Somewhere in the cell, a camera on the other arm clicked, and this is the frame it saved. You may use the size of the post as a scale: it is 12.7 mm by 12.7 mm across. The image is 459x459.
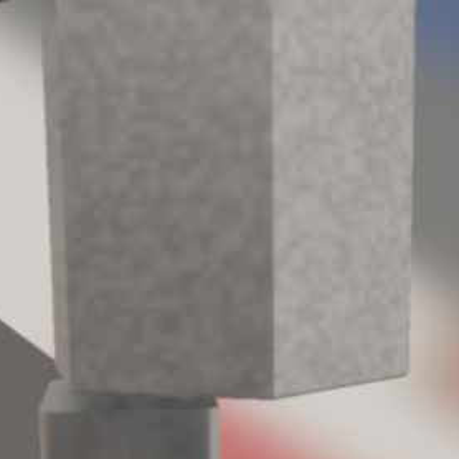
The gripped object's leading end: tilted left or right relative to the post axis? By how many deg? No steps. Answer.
Right, 1°
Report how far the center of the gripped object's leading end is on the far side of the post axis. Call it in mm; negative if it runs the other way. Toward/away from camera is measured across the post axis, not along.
0.3
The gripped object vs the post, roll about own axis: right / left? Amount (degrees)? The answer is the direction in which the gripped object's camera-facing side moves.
Right, 8°
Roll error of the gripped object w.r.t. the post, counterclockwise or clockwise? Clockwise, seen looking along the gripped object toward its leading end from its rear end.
Counterclockwise
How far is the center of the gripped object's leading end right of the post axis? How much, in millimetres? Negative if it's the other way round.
6.9
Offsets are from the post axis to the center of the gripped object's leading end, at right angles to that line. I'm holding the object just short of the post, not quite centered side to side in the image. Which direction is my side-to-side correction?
Leftward.
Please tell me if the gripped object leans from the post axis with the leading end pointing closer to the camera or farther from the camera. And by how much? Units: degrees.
Closer, 2°
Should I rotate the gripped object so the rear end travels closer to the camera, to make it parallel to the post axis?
Yes
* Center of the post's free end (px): [128, 392]
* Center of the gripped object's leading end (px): [220, 373]
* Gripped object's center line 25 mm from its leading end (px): [214, 27]
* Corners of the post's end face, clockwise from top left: [51, 379], [205, 376], [220, 408], [37, 412]
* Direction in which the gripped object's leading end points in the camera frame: [0.03, 0.99, 0.16]
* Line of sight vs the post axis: 79°
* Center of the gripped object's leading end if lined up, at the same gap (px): [128, 375]
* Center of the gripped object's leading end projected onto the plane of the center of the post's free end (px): [220, 390]
